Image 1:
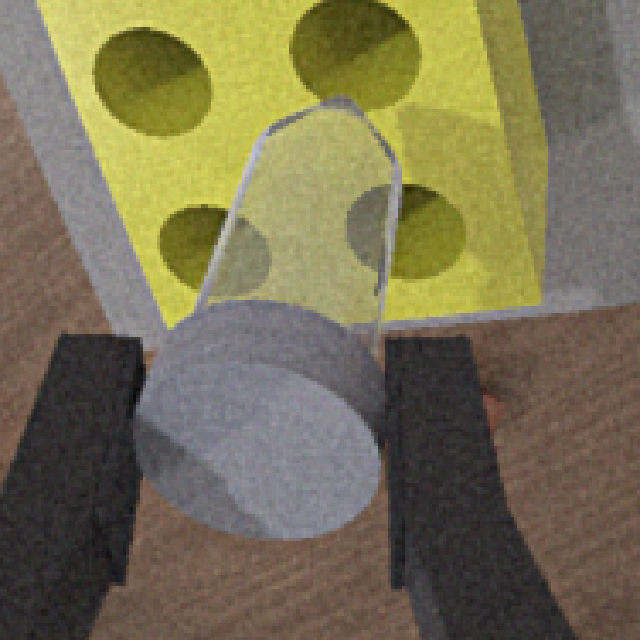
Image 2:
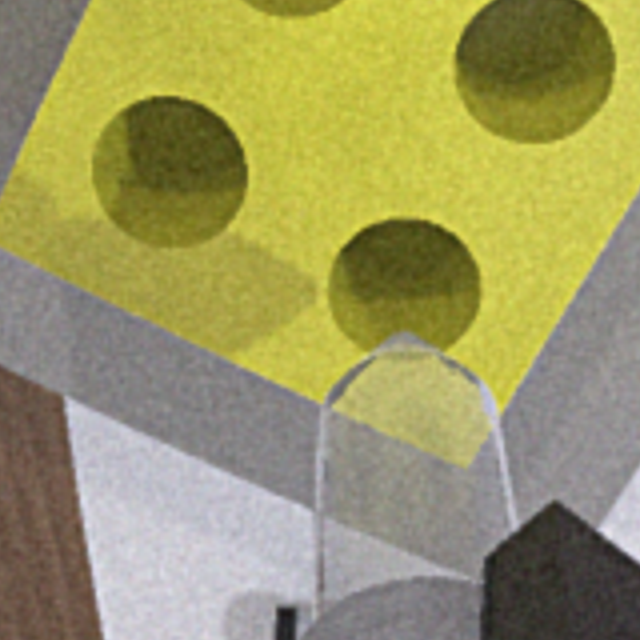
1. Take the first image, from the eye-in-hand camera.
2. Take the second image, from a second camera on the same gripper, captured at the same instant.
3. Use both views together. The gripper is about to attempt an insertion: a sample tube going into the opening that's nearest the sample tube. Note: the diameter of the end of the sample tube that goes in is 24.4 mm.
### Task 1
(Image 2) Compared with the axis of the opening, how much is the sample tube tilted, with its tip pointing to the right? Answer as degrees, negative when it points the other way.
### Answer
-1

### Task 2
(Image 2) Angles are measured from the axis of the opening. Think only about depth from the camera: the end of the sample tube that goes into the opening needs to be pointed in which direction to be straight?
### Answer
Away from the camera

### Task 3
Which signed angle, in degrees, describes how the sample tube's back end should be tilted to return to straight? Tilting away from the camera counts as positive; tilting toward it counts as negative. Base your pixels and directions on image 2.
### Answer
-4°

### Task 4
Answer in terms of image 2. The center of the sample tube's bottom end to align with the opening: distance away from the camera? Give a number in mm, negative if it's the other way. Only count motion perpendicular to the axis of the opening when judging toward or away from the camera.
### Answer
-0.8

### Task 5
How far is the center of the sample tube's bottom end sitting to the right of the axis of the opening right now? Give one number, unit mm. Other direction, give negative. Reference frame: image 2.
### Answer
-0.4

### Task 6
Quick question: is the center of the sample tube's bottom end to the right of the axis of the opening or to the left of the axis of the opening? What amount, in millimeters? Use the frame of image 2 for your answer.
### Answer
0.4 mm left
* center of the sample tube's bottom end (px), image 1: [341, 111]
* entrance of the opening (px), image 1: [355, 55]
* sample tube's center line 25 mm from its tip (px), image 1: [321, 188]
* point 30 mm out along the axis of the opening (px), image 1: [327, 141]
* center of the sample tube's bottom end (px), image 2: [404, 351]
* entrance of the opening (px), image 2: [404, 291]
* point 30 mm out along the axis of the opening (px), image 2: [408, 373]
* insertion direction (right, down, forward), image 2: [-0.17, -0.33, 0.93]
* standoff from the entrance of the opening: 20.6 mm
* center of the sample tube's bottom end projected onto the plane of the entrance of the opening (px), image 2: [402, 295]
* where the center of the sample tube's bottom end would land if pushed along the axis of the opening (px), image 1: [360, 54]
